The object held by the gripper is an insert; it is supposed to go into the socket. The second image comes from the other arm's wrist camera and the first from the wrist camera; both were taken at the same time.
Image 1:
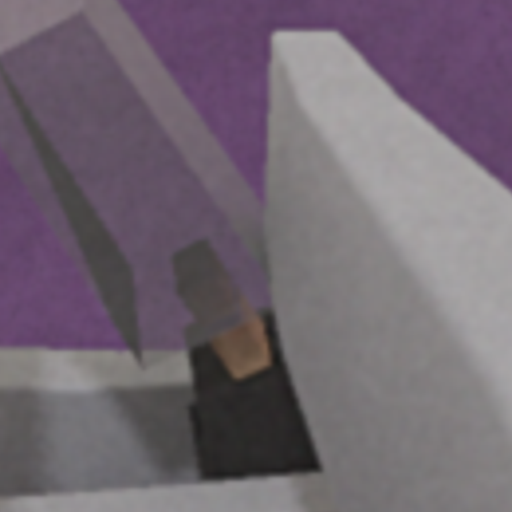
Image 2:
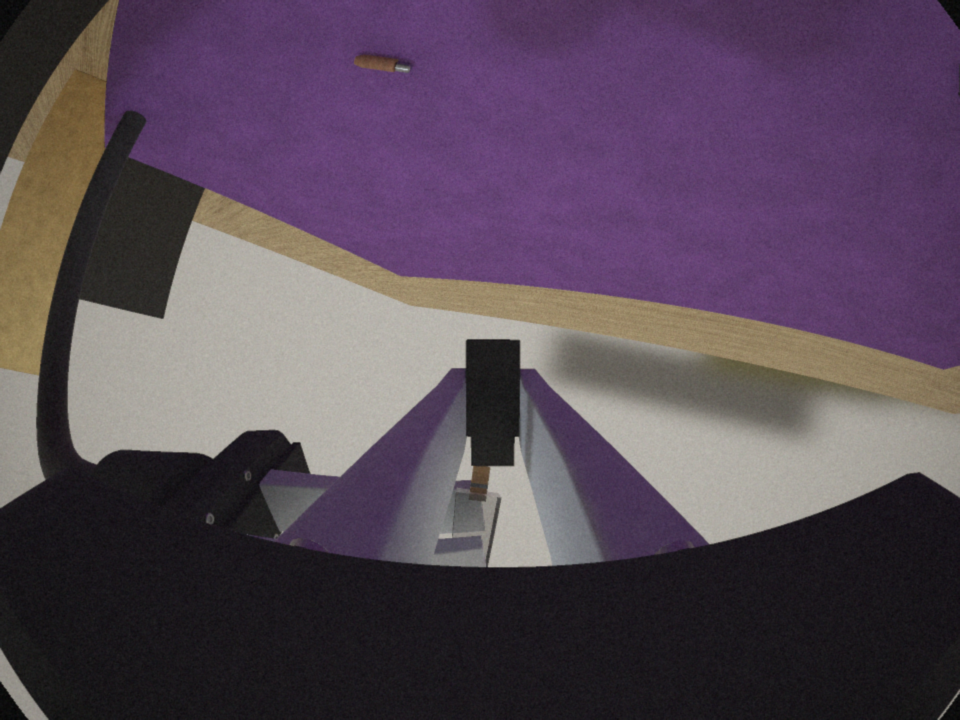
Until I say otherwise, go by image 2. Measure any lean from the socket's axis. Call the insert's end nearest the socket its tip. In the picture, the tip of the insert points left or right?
right
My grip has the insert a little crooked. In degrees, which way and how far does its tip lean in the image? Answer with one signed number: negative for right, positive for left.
-7.4°
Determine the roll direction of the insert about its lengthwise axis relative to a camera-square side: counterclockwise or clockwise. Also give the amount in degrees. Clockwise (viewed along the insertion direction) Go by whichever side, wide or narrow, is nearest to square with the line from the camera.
Can't tell exactly from this view: somewhere between 17.0 deg clockwise and 11.0 deg counterclockwise. A closer look or another angle would help.
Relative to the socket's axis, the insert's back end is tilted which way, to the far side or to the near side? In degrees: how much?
near side, 17.7 deg
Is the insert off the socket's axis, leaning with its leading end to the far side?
yes
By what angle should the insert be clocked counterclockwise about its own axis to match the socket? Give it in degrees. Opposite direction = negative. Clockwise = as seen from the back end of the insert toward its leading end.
+3.0
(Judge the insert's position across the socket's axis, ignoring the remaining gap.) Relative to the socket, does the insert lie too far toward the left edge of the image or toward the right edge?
It lies too far toward the left edge.
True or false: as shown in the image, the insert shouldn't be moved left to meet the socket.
True
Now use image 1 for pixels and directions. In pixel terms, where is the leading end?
[250, 352]
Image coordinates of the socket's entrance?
[249, 349]
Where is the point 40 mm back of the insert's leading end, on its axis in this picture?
[53, 59]
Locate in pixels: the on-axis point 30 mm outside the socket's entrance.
[197, 94]
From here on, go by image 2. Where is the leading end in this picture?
[481, 466]
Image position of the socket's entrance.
[492, 460]
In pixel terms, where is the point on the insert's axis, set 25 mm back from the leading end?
[473, 529]
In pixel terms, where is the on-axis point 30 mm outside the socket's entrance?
[492, 529]
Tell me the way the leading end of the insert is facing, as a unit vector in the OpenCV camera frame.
[0.13, -0.96, 0.25]
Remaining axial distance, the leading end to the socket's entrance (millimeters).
2.2 mm
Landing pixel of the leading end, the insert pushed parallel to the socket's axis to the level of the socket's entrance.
[481, 460]
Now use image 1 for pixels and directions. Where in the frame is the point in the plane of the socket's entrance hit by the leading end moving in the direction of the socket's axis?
[254, 369]
